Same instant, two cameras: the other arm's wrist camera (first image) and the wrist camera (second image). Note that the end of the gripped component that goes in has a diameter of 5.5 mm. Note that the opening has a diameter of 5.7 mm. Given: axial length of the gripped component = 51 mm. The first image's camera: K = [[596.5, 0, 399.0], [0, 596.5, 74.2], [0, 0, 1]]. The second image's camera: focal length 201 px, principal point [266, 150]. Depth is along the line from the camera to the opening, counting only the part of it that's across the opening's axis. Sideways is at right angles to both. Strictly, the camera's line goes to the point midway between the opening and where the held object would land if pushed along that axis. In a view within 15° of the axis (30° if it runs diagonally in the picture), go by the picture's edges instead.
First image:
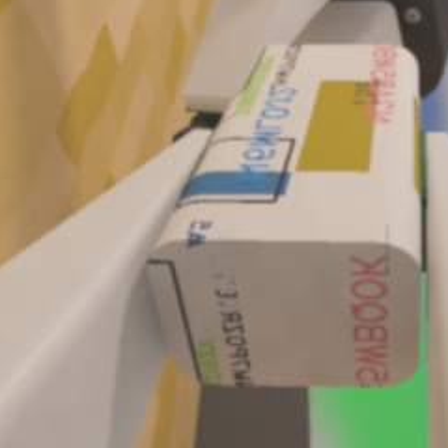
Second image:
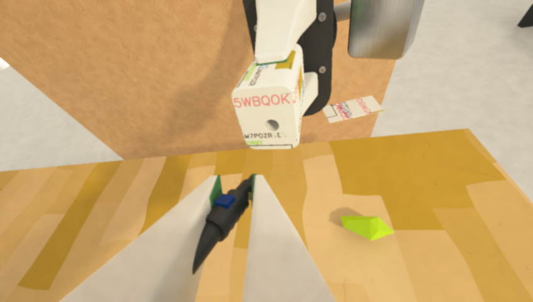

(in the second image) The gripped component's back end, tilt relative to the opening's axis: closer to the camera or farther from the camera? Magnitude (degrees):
closer, 13°
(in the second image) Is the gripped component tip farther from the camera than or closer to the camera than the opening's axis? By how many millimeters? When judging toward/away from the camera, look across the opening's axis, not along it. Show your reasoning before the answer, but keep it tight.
The second image: tip at [255, 177], opening at [271, 125]
The first image: tip at [182, 144], opening at [326, 92]
Let g be the gap along the axis, d the offset away from the second image's camera, and s the offset to the right in the second image
s ≈ -0.7 mm
In the second image it looks 27.6 mm out along the axis: 0.59 g + 0.8 d + 0.01 s = 27.6
In the first image it looks -17.2 mm out along the axis: 0.51 g - 0.54 d + 0.67 s = -17.2
Solving: g = 2.1 mm, d = 33.0 mm
So: farther, 33.0 mm
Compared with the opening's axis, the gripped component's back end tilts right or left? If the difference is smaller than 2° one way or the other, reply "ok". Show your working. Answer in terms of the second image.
Tip at [255, 177]
30 mm back along its center line: [222, 219]
If it were straight, that would be at [238, 235]
The difference has a component of 19.8 px left
At about 2.55 px/mm, that's 19.8 / 2.55 = 7.8 mm
Its back end leans asin(7.8 / 30) = 15° that way, so its tip points right
So: left
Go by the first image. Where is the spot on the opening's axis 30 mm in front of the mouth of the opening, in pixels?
[343, 28]
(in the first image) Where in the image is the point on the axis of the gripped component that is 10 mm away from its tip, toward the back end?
[212, 125]
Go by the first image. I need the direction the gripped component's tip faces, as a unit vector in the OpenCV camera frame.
[-0.31, 0.30, -0.90]
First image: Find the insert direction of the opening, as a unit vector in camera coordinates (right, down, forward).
[-0.02, 0.47, -0.88]
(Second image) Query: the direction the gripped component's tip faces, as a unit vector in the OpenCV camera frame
[0.38, -0.41, 0.83]
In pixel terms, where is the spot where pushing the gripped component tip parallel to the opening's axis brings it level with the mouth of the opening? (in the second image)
[256, 175]
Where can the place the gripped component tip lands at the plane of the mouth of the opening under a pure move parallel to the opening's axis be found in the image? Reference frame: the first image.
[179, 150]
